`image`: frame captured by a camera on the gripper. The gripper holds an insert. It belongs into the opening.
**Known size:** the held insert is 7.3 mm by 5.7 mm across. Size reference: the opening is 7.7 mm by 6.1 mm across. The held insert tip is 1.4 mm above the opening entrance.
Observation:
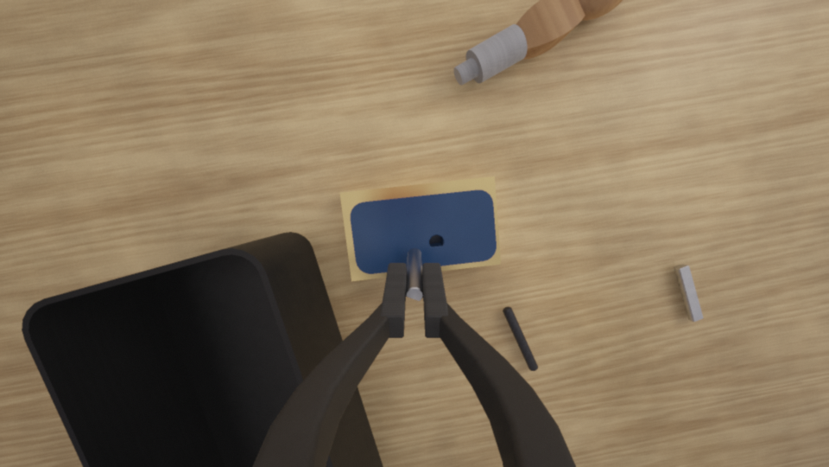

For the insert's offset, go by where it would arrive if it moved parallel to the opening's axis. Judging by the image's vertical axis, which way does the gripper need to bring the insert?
Up
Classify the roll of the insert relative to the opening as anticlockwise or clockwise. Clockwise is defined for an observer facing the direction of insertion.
clockwise
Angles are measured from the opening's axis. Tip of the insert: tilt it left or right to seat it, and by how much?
Left by 2°
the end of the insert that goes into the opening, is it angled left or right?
right
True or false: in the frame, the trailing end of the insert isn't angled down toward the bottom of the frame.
False
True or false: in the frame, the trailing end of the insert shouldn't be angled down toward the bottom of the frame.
True
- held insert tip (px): [414, 254]
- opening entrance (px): [436, 242]
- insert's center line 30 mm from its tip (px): [414, 285]
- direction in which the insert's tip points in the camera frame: [0.00, -0.39, 0.92]
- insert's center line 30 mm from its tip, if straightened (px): [417, 266]
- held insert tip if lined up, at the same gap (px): [436, 242]
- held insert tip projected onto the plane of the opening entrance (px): [414, 253]
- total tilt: 17°
